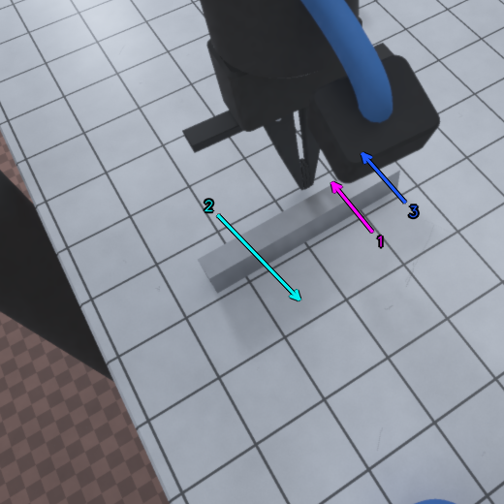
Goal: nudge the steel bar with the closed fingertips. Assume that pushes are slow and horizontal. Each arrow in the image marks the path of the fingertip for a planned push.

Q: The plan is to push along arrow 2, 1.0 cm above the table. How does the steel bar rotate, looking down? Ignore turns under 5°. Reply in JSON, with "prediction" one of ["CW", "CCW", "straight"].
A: {"prediction": "CCW"}
